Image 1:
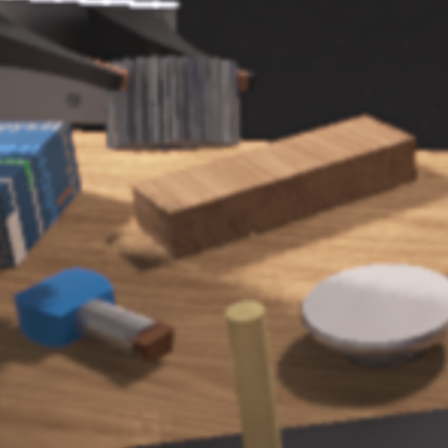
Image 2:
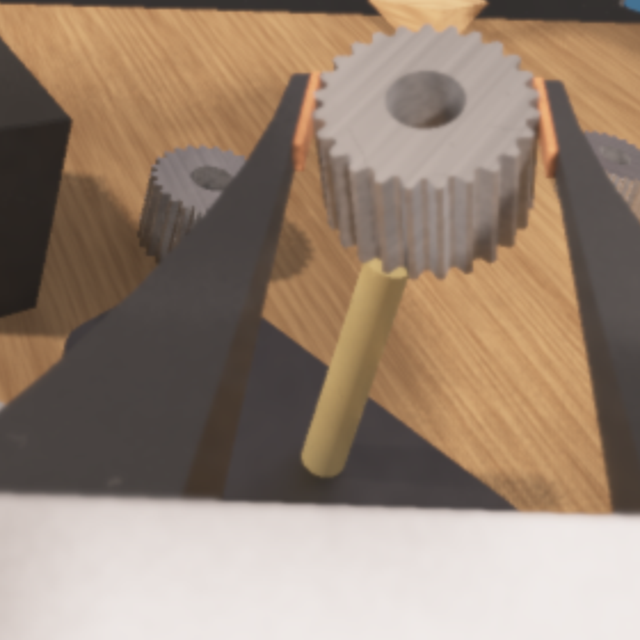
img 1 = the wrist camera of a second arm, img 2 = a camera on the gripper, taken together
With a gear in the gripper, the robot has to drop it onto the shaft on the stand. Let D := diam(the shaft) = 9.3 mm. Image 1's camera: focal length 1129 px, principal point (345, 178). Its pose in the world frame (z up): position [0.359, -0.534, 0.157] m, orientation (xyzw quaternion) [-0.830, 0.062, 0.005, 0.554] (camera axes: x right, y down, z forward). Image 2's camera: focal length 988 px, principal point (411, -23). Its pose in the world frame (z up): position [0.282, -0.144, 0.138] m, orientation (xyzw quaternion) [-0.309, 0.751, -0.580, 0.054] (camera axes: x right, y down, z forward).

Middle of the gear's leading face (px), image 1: (173, 147)
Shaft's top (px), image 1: (245, 310)
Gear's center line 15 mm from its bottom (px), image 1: (171, 86)
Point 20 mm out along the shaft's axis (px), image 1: (235, 235)
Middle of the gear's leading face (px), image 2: (428, 190)
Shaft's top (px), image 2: (388, 261)
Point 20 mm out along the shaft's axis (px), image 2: (417, 175)
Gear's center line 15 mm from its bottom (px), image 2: (426, 123)
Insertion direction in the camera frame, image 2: [-0.28, 0.91, 0.32]
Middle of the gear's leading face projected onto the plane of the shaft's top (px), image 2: (370, 361)
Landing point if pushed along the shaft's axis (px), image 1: (191, 269)

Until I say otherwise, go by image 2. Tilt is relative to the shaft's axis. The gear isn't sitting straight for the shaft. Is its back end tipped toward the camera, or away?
Toward

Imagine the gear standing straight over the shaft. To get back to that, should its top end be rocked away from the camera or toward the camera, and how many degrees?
Away from the camera, 22 degrees.

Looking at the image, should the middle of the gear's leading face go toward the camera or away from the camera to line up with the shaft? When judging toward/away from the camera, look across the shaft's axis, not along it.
Away

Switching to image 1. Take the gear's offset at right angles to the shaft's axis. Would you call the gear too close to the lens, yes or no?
No

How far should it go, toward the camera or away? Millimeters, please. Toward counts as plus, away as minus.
+26.1 mm
